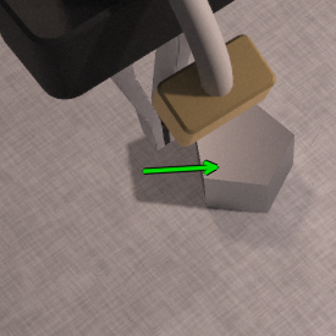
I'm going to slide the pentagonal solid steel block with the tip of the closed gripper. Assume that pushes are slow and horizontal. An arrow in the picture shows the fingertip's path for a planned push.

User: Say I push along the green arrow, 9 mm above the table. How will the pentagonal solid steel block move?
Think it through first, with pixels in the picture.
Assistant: The push goes from [144, 171] to [215, 167].
In the picture, it goes mostly right.
The center of mass is at [242, 158]. Projected to the push's height, it's at [242, 167].
The push's line passes through the center of mass.
Pushing right, through the center of mass, slides it with almost no turn.
Answer: It slides along with almost no turn.
